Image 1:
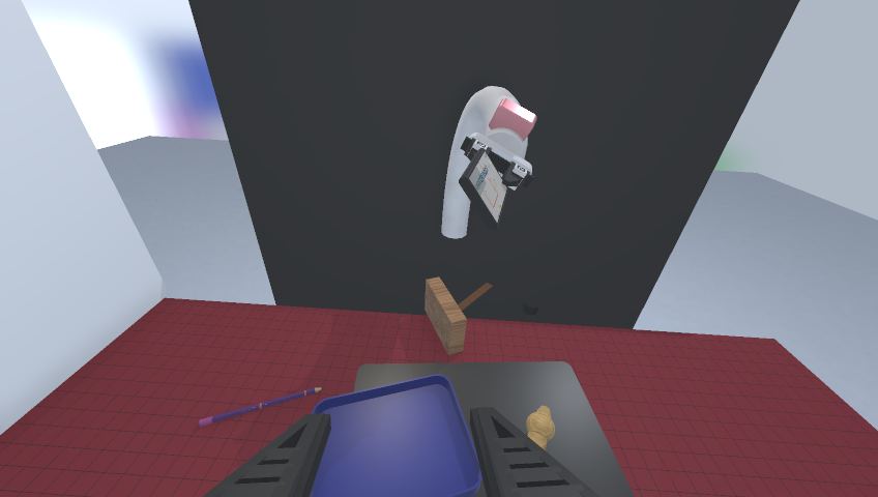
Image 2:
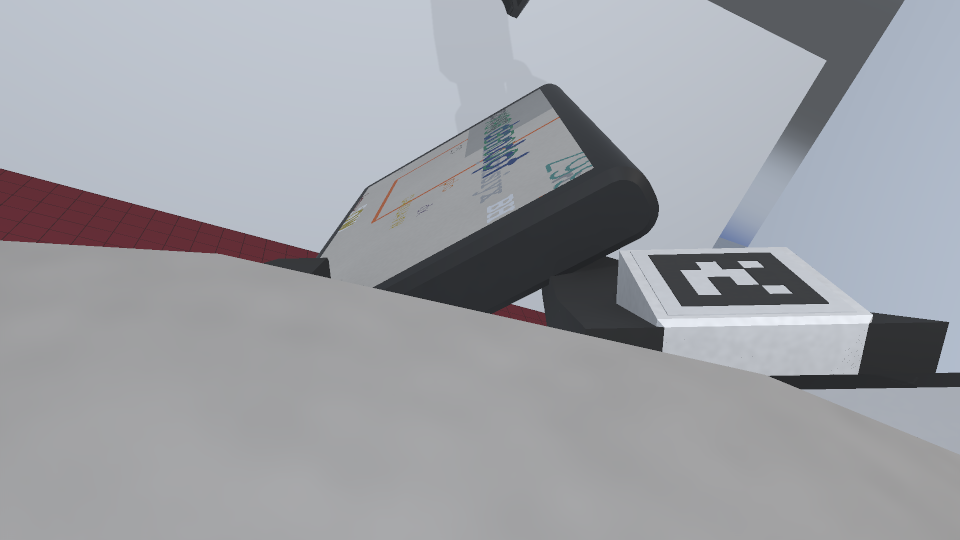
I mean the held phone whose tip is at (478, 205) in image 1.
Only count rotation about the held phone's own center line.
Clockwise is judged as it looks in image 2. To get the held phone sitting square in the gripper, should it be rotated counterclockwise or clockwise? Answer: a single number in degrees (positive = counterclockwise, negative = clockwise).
-28
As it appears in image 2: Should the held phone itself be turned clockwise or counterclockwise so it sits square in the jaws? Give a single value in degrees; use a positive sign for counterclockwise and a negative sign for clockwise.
-28
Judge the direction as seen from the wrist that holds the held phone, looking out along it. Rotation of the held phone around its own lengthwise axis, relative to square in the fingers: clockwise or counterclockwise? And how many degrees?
Counterclockwise, 28°
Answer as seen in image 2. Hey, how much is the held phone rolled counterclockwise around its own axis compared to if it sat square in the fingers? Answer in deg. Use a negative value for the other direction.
28
